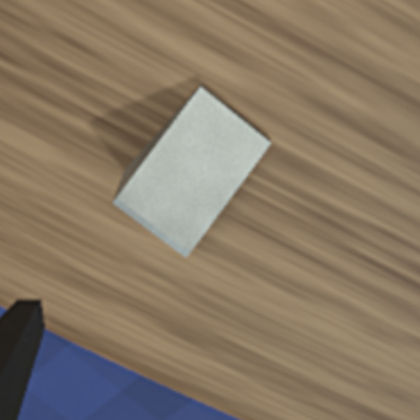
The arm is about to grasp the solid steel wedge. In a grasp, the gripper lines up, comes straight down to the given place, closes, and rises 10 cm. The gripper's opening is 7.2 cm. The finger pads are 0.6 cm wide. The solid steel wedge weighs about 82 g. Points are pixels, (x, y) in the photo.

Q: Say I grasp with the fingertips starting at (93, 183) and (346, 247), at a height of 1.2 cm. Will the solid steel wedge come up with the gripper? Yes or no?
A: Yes
